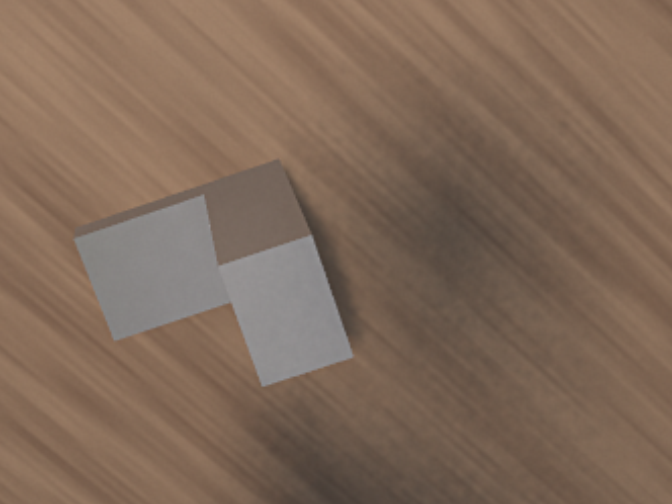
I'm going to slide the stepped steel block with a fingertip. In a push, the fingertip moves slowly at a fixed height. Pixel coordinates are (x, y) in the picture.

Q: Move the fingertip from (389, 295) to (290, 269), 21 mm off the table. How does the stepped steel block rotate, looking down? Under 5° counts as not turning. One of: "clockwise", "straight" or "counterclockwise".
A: clockwise
